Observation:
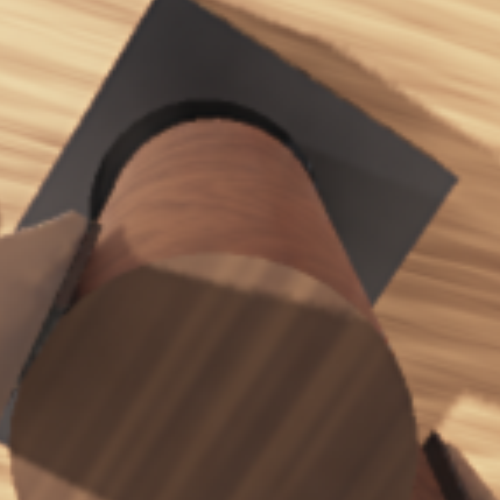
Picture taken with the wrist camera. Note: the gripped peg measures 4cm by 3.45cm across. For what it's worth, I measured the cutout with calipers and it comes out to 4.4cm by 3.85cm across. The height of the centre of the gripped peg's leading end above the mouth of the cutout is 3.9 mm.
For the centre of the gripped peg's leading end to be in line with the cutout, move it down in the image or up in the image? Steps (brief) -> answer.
Tip at (214, 227), cutout at (205, 217)
Gap along the axis ≈ 3.9 mm
Pushed straight in, it lands at (214, 223)
Its miss has a component of 5.6 px down in the image
Scale that way ≈ 6.03 px/mm
Offset = 5.6 / 6.03 = 0.9 mm
=> up
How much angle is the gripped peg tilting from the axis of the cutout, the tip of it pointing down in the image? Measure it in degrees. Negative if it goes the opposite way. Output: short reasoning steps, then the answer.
Tip at (214, 227)
50 mm back along its center line: (214, 294)
If it were straight, that would be at (214, 294)
The difference has a component of 0.0 px down in the image
At about 7.67 px/mm, that's 0.0 / 7.67 = 0.0 mm
Its rear end leans asin(0.0 / 50) = 0° that way
=> 0
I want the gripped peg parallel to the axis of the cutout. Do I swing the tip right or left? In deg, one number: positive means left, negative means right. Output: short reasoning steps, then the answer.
Tip at (214, 227)
50 mm back along its center line: (214, 294)
If it were straight, that would be at (214, 294)
The difference has a component of 0.0 px right
At about 7.84 px/mm, that's 0.0 / 7.84 = 0.0 mm
Its rear end leans asin(0.0 / 50) = 0° that way
=> 0
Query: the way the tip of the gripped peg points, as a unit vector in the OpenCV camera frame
[-0.05, -0.29, 0.96]
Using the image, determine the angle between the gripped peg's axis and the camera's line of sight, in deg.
10°
